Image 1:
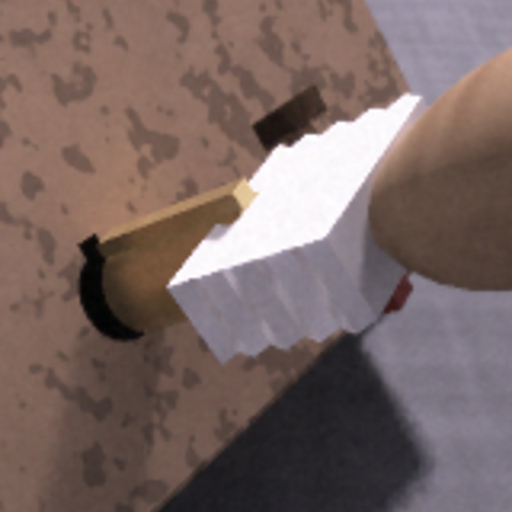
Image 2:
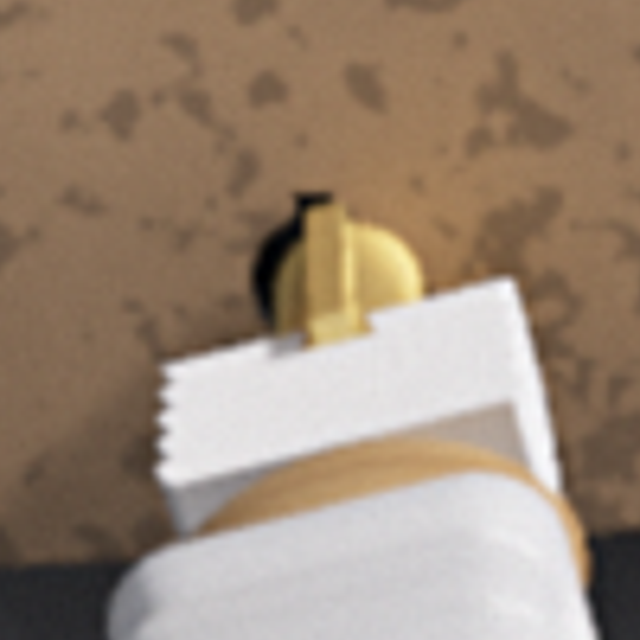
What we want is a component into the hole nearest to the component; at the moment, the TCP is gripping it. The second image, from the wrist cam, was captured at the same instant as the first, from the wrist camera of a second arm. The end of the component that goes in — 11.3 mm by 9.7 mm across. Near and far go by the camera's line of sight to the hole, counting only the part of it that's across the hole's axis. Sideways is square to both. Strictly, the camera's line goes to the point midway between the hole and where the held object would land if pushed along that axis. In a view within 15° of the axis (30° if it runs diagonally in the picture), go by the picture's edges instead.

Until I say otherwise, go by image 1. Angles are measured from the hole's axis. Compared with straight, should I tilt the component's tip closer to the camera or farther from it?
Farther from the camera.

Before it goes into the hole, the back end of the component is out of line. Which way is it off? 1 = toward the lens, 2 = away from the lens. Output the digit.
2

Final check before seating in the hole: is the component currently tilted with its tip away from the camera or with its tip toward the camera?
It is tilted with its tip 5.3° toward the camera.

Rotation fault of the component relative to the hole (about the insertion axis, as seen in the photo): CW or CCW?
CCW

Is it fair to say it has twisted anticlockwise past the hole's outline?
Yes

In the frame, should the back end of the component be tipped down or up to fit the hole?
up

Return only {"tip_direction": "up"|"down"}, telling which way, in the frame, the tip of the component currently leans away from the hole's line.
{"tip_direction": "up"}

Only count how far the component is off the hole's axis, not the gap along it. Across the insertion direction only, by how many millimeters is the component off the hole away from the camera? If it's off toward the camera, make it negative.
+2.0 mm
